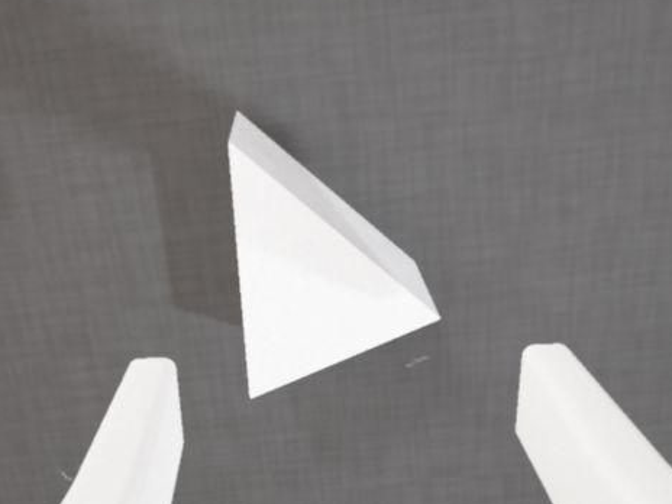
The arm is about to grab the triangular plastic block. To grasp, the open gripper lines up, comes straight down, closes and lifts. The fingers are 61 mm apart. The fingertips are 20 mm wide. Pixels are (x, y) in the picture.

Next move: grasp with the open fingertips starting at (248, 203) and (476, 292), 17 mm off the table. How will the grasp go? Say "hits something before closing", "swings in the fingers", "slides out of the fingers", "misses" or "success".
hits something before closing
